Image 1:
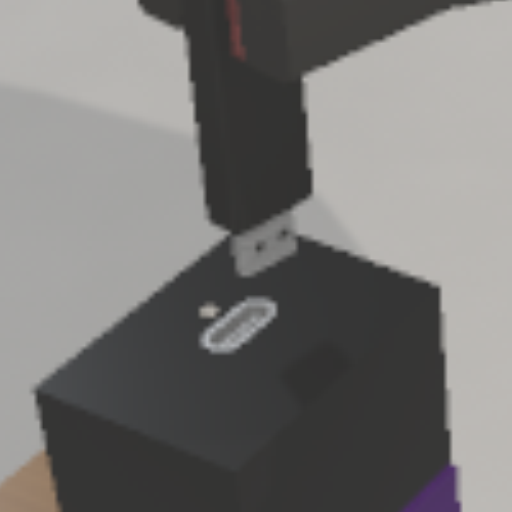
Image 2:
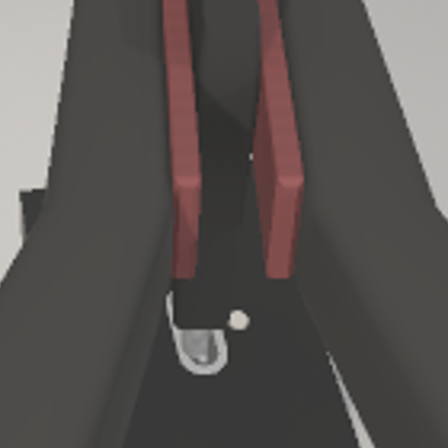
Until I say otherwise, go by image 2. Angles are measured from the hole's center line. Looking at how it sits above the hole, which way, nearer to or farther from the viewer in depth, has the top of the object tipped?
Toward the viewer
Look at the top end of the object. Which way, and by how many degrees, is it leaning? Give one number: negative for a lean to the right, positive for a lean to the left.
-2°
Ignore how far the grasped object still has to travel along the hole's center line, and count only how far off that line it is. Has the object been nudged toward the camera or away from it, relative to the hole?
Toward it
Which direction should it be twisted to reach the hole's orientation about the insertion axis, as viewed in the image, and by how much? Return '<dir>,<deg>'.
counterclockwise,10
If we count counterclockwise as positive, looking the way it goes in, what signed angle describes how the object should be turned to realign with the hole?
10°
